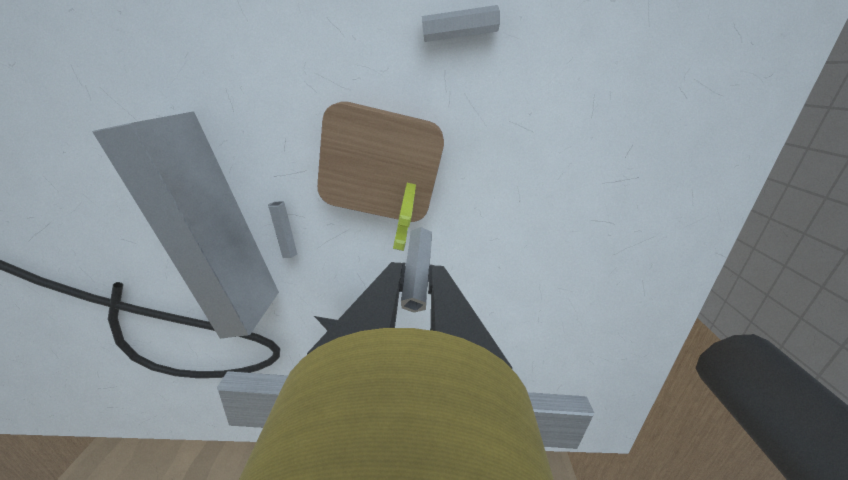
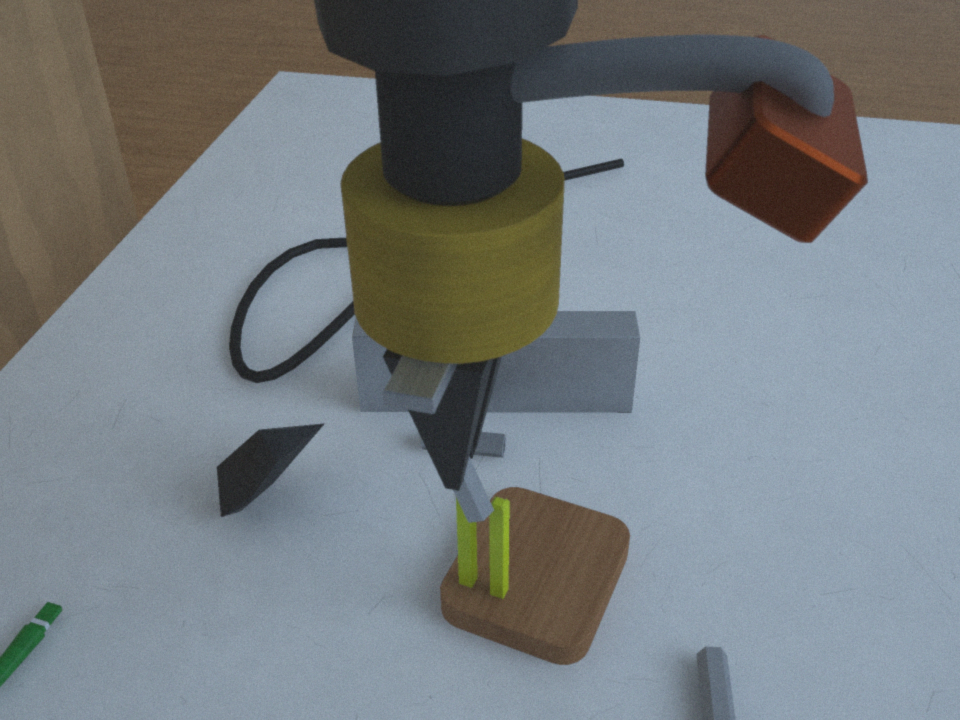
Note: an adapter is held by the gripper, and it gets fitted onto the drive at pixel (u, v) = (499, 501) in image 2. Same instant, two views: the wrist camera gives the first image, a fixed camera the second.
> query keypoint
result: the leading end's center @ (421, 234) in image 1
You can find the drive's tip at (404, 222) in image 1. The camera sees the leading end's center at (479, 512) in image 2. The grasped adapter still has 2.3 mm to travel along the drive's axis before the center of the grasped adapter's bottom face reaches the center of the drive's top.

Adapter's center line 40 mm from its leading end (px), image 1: (414, 300)
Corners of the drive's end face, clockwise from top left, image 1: (400, 216), (410, 218), (408, 227), (398, 225)
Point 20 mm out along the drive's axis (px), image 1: (401, 239)
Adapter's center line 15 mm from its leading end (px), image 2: (465, 483)
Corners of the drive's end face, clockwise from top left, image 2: (495, 495), (507, 499), (502, 508), (490, 504)
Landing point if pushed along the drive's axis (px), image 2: (479, 516)
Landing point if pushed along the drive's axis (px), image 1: (421, 233)
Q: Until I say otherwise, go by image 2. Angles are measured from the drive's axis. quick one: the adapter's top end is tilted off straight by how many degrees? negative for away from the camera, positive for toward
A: -8°
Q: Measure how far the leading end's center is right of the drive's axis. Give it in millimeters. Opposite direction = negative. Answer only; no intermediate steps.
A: -8
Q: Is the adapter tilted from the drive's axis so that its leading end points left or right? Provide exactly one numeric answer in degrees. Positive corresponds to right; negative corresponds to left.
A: 19
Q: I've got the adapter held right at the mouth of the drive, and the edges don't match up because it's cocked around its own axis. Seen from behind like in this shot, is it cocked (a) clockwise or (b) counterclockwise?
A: a
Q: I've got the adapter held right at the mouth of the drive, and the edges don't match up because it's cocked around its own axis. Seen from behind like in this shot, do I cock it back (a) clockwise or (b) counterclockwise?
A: b
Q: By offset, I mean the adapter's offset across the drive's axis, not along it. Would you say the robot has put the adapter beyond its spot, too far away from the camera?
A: No
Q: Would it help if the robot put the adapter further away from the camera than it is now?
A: Yes
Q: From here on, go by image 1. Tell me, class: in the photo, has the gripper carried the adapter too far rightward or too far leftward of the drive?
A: It has carried it too far rightward.
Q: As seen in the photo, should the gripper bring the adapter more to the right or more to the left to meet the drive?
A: It should bring it more to the left.
